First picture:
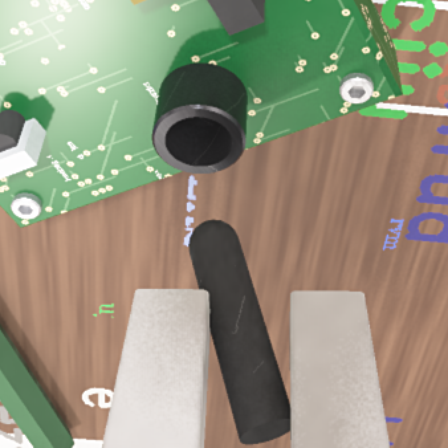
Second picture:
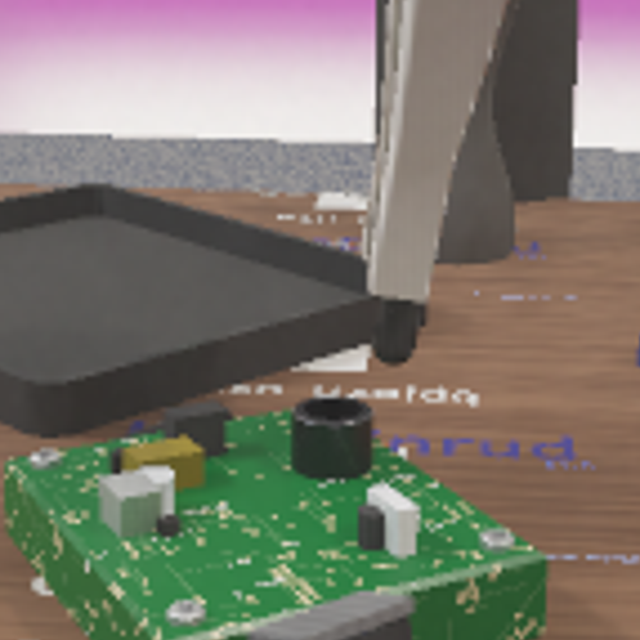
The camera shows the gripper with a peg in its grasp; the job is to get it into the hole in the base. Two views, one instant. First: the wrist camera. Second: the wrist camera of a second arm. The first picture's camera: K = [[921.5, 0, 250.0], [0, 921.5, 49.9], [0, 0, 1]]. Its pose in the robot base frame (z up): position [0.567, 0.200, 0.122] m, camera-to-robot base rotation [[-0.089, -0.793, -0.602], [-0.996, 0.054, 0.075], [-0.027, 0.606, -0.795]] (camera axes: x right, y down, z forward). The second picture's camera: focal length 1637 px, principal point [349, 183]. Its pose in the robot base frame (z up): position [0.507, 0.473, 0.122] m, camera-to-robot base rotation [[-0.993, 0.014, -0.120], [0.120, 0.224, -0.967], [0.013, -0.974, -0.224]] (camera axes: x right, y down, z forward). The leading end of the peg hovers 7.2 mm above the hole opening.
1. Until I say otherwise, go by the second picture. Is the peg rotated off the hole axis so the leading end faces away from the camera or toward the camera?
toward
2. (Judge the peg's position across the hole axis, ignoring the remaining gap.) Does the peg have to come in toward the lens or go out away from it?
in
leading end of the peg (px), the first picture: [207, 224]
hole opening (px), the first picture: [198, 142]
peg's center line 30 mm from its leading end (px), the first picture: [267, 429]
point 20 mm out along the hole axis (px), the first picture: [187, 250]
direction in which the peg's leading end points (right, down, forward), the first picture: [-0.27, -0.73, 0.62]
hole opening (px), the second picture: [332, 409]
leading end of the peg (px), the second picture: [389, 365]
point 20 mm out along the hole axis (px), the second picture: [334, 293]
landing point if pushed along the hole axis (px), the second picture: [388, 405]
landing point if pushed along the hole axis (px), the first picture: [211, 188]
